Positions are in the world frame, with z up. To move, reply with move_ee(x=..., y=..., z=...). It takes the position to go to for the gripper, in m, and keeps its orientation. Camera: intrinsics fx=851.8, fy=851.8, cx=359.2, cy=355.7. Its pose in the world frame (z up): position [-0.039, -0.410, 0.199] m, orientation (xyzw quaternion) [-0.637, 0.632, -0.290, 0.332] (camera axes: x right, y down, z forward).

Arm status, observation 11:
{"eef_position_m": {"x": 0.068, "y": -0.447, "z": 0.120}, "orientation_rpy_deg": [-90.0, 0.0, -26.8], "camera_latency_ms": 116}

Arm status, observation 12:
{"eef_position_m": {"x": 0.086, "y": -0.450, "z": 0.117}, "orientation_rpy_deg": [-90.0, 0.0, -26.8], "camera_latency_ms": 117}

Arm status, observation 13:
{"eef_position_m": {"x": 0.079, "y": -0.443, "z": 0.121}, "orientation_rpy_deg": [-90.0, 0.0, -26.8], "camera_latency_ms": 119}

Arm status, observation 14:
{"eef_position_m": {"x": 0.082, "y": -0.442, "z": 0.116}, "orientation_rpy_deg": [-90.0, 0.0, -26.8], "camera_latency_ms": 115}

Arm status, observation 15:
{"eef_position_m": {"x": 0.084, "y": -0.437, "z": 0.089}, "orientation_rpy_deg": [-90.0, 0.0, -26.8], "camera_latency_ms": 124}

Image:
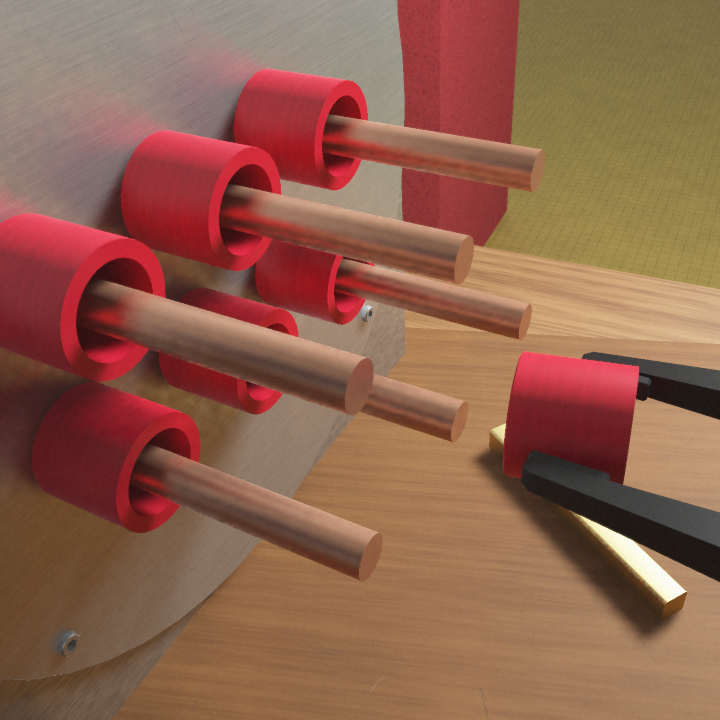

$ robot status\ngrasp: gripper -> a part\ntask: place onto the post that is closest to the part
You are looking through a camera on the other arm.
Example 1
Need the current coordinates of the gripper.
{"x": 0.084, "y": -0.437, "z": 0.089}

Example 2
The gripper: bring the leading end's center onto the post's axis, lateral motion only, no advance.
move_ee(x=0.082, y=-0.436, z=0.084)

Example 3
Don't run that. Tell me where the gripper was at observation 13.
{"x": 0.079, "y": -0.443, "z": 0.121}
